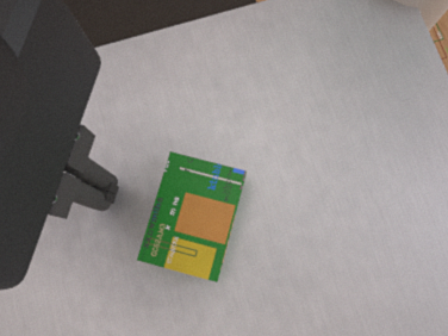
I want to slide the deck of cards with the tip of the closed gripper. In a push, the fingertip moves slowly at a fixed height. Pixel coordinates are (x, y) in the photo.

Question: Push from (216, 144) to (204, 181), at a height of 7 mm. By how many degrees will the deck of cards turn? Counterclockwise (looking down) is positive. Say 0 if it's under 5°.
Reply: 0
